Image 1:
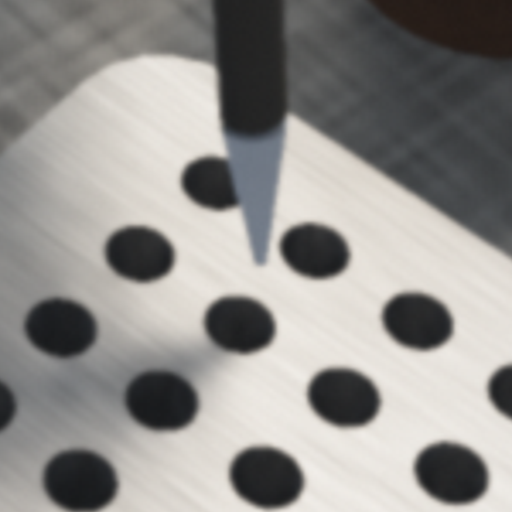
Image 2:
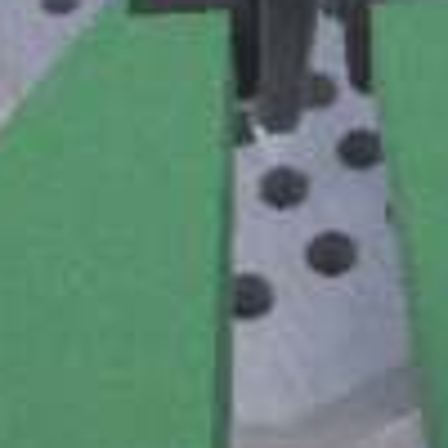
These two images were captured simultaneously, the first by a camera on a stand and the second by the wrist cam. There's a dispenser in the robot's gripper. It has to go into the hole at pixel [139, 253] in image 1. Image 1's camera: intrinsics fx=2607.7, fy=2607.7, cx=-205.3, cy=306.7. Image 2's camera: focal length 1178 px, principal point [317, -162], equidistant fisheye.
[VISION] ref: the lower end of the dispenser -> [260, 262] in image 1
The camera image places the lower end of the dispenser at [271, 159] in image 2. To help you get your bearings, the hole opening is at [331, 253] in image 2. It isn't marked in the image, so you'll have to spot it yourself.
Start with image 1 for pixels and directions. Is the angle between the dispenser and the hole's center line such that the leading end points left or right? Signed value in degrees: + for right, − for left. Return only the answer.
+14
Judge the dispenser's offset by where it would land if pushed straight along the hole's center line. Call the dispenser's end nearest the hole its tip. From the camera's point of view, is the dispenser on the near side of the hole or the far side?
The near side.
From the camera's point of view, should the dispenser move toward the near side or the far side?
Toward the far side.
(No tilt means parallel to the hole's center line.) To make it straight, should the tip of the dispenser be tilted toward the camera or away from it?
The tip should be tilted 11° away from the camera.
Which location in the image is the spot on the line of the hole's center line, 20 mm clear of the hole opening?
[166, 135]
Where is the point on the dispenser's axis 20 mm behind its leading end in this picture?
[253, 106]
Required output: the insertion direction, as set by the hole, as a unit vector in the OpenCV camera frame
[-0.03, 0.58, 0.81]
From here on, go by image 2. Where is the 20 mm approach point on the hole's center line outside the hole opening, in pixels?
[327, 172]
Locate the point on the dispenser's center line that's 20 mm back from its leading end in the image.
[277, 106]
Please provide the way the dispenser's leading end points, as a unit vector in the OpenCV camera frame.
[-0.07, 0.57, 0.82]
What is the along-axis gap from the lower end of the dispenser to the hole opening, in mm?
8.9 mm
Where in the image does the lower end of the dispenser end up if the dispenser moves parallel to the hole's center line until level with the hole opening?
[275, 194]
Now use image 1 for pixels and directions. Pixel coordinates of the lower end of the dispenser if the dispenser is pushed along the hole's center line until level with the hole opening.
[246, 312]
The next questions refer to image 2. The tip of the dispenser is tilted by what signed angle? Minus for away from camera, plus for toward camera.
-17°
